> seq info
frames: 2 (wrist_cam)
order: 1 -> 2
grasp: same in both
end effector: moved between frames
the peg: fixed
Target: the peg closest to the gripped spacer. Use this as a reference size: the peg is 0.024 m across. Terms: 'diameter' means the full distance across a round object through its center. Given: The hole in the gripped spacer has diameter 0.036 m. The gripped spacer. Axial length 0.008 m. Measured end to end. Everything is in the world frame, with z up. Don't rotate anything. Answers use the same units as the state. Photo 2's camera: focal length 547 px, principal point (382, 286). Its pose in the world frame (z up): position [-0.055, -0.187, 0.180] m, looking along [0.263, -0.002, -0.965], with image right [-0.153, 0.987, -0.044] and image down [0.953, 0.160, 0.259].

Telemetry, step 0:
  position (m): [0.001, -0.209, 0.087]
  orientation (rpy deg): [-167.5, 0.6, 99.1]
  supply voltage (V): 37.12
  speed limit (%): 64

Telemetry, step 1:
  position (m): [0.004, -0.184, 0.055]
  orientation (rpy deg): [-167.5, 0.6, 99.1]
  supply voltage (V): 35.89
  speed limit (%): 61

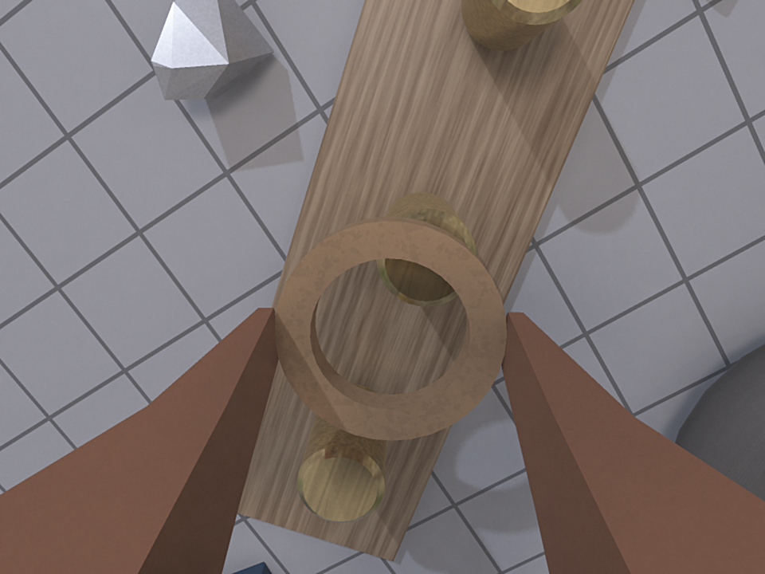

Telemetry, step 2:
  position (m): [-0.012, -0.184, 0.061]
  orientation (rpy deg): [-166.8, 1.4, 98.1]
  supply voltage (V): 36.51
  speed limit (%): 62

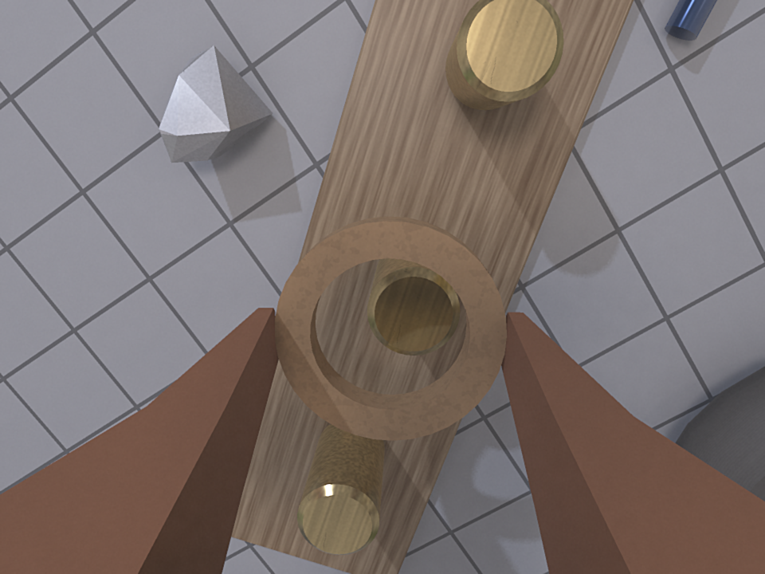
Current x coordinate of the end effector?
-0.012 m

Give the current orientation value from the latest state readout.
[-166.8, 1.4, 98.1]

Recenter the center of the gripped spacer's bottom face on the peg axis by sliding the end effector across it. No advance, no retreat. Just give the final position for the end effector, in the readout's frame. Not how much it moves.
[-0.013, -0.178, 0.061]

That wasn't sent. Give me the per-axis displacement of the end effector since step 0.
[-0.013, 0.025, -0.026]
